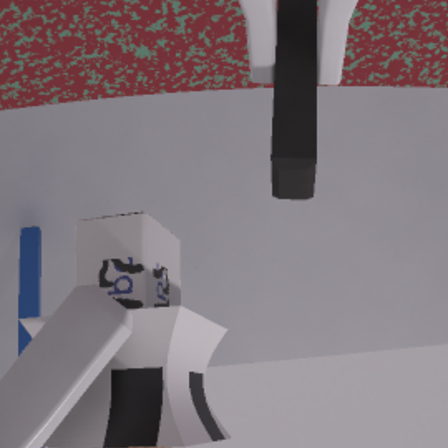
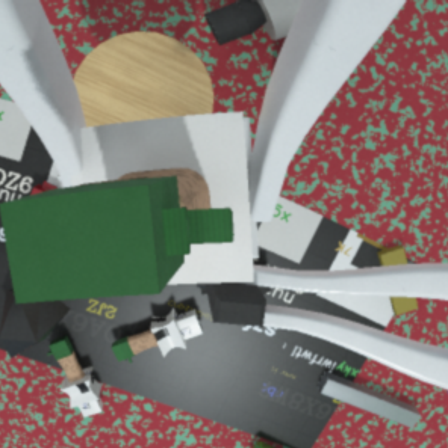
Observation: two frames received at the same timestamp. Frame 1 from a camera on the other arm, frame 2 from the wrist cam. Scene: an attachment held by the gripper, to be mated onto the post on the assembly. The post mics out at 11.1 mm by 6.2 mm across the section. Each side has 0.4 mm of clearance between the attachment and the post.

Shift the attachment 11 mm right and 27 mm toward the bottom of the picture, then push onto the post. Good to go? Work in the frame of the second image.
Not yet. Swing the attachment's tail end 9° right and 4° toward the top of the picture, pivoting on its leading end. Roll it 9° clockwise, as seen from its tail end. Then make that move, and push it straight on.

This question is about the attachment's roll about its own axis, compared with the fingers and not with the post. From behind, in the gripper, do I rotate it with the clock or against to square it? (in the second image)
with

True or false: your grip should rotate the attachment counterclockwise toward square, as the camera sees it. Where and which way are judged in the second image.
False
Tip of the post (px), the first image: (293, 185)
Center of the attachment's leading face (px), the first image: (130, 230)
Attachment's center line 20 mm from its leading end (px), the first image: (130, 353)
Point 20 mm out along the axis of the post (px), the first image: (289, 319)
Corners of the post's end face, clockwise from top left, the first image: (278, 168), (308, 169), (306, 199), (279, 199)
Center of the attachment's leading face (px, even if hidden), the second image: (192, 186)
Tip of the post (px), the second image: (240, 312)
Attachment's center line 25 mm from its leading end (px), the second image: (170, 197)
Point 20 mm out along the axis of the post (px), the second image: (250, 337)
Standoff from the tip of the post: 2 mm
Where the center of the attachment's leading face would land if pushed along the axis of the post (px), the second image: (192, 186)
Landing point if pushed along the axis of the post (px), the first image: (131, 220)

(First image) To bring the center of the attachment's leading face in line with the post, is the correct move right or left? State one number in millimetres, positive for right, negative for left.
24

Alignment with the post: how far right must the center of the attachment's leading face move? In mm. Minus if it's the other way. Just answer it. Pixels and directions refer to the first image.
24
